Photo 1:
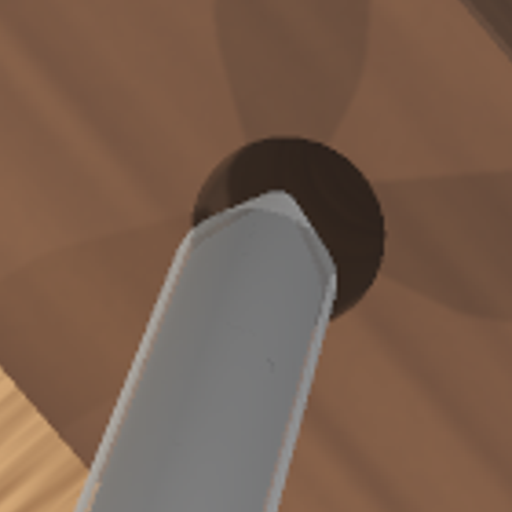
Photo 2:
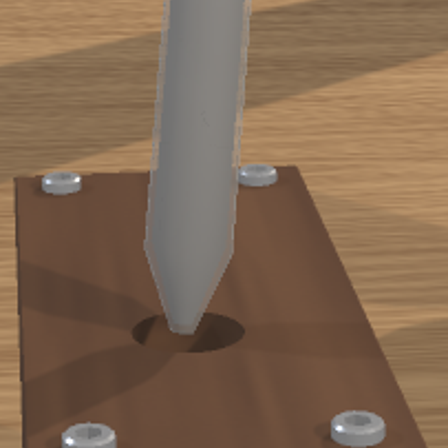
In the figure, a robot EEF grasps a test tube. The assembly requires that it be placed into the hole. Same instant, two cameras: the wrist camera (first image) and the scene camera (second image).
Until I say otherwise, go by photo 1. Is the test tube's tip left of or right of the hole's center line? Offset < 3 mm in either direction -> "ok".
ok
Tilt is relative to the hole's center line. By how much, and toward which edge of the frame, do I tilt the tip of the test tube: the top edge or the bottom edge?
17° toward the bottom edge
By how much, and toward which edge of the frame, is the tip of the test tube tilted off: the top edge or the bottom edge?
17° toward the top edge
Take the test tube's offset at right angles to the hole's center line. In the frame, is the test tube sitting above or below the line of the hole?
Above
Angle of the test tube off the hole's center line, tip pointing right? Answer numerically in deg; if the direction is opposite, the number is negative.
-5
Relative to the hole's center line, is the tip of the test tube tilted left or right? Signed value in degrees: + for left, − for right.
5
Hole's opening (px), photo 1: [287, 233]
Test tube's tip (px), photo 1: [278, 208]
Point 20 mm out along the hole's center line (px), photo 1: [172, 328]
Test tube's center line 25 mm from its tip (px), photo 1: [187, 480]
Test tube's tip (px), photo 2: [182, 332]
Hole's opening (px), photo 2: [188, 331]
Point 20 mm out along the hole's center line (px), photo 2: [184, 127]
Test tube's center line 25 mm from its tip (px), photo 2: [202, 67]
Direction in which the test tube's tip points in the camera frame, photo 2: [-0.08, 0.99, -0.12]
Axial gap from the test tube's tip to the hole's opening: 0.5 mm
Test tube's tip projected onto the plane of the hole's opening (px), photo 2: [182, 337]
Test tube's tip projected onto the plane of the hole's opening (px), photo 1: [280, 206]
